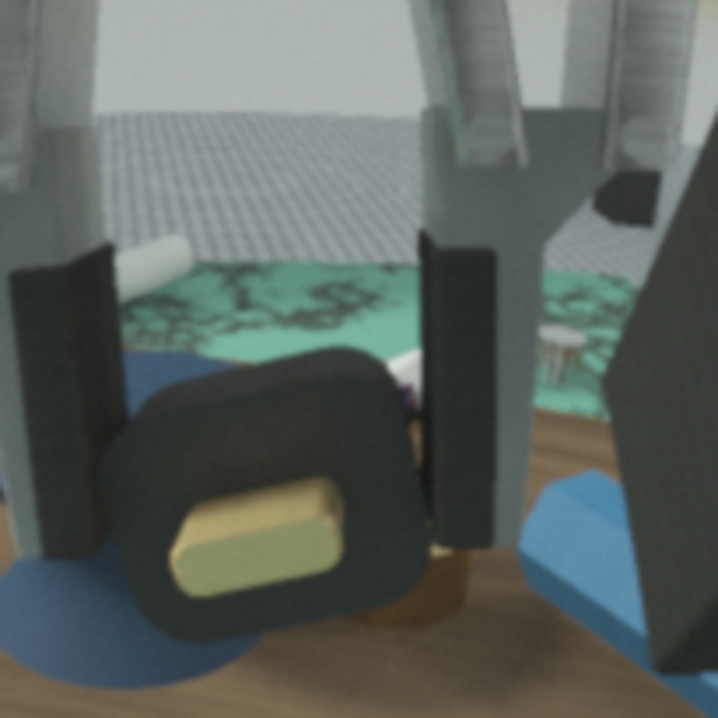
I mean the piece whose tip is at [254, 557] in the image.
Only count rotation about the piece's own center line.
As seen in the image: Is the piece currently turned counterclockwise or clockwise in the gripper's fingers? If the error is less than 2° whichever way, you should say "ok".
Counterclockwise
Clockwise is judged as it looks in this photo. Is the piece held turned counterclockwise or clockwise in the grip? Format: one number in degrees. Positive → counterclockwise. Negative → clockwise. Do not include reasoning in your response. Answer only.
12
